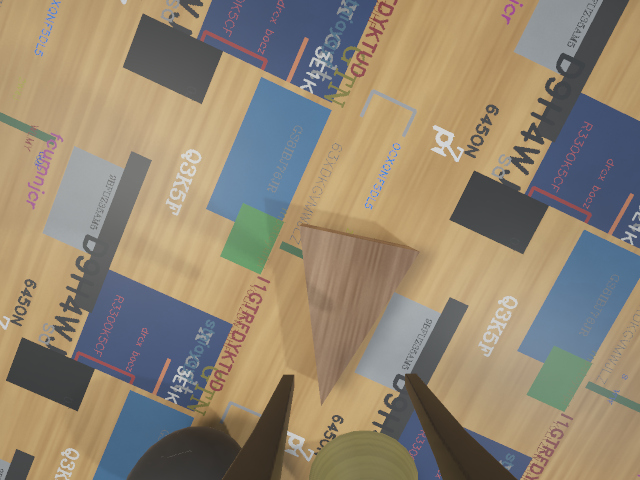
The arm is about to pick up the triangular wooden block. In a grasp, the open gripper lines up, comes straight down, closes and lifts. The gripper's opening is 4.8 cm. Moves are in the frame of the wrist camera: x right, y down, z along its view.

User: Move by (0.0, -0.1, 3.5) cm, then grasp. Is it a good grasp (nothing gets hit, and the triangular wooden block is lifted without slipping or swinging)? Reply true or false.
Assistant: false

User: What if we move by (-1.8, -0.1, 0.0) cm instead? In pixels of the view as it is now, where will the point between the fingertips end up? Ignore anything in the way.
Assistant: (308, 376)

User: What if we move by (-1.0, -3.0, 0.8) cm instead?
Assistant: (327, 306)

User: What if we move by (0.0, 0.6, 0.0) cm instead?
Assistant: (348, 392)

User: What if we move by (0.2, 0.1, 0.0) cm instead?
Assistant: (355, 381)

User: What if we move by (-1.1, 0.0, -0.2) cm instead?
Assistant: (323, 380)

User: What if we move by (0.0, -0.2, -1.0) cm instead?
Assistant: (351, 385)

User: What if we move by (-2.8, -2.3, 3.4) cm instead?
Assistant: (291, 309)
